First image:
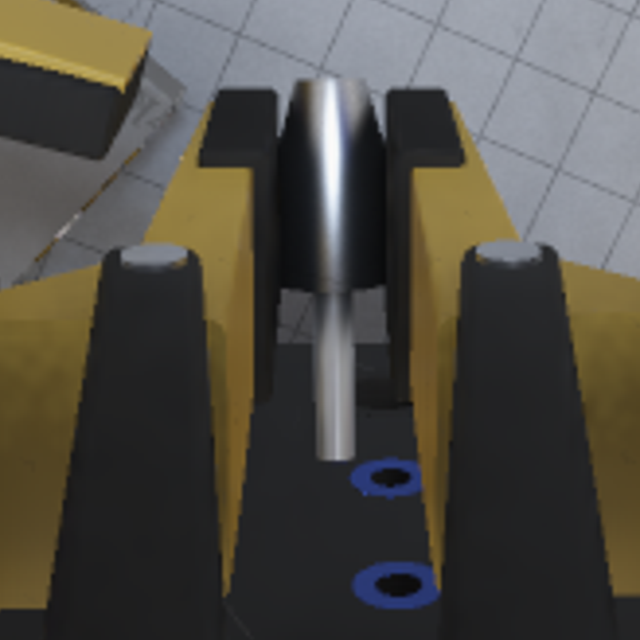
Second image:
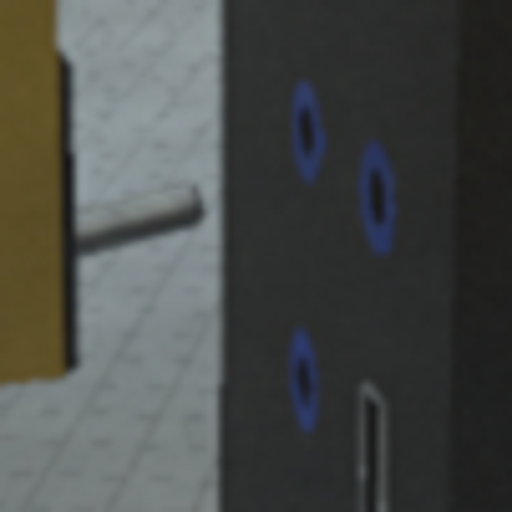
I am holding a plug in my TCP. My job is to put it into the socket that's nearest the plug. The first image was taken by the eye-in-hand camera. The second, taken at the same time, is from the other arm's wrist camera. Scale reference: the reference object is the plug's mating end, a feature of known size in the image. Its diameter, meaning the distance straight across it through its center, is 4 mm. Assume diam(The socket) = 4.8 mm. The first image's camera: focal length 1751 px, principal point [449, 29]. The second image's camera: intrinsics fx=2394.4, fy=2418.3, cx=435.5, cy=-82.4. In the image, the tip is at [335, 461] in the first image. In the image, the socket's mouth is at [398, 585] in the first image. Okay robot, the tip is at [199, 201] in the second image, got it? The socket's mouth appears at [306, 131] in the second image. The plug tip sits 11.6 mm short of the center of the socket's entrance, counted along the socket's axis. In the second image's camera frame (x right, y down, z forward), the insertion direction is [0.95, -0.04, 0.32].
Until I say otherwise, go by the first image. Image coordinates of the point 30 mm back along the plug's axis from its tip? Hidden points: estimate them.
[331, 164]

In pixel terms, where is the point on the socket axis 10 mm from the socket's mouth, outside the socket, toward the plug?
[399, 492]

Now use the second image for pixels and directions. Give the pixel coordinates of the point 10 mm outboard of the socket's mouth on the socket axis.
[200, 138]

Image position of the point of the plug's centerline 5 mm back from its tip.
[144, 216]

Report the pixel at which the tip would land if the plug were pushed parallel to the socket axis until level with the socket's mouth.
[325, 192]

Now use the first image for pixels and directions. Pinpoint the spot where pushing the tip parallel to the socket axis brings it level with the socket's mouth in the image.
[335, 567]

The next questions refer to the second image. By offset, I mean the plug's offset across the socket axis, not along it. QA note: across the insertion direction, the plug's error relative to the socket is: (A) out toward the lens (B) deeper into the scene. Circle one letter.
A

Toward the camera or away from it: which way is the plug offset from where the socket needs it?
Toward

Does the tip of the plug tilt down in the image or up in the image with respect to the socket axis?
Up

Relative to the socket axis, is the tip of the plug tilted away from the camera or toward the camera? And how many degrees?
Toward, 2.4°

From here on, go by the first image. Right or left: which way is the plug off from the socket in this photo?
It's off to the left.
